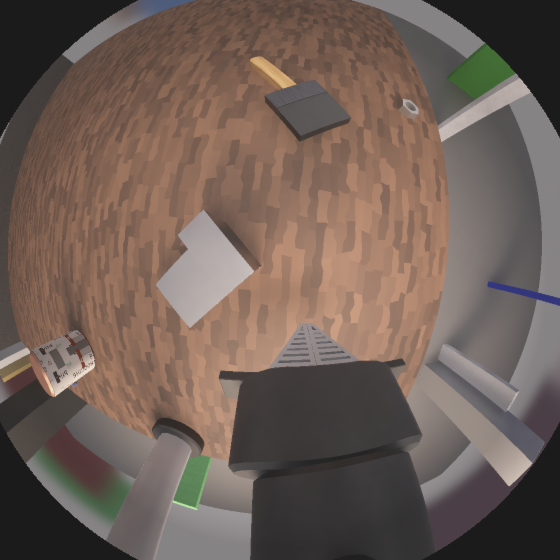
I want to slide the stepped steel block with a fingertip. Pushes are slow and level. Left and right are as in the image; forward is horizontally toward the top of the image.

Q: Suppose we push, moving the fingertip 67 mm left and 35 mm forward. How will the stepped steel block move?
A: It slides along with almost no turn.

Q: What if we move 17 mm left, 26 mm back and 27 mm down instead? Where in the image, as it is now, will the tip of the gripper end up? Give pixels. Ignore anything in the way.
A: [282, 341]

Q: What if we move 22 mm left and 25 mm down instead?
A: [276, 315]
